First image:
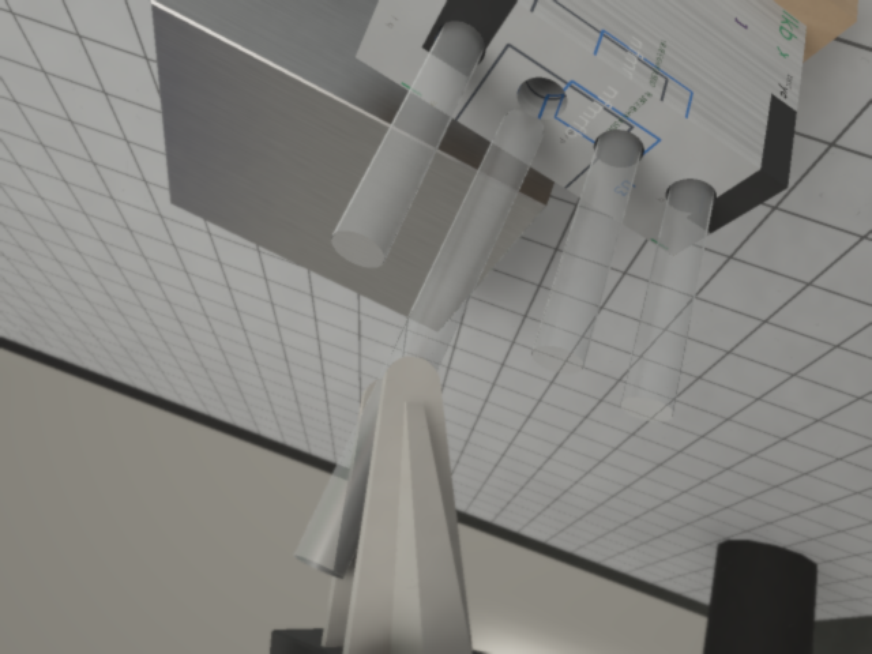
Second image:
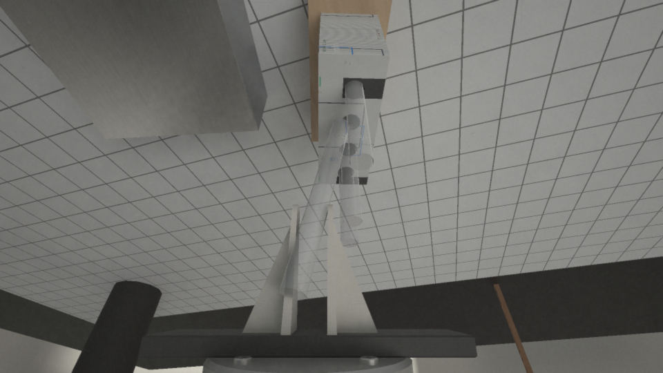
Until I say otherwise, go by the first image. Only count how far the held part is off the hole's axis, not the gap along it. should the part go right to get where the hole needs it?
yes

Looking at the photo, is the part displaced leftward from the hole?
Yes

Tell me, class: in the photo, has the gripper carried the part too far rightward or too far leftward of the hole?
It has carried it too far leftward.

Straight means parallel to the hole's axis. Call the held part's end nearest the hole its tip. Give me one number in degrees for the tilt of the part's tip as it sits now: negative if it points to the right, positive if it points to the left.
-3°

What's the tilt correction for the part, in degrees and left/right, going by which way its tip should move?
3° left

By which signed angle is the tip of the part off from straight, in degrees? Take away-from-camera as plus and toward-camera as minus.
-11°

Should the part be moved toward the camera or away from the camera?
toward the camera

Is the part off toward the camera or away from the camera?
away from the camera
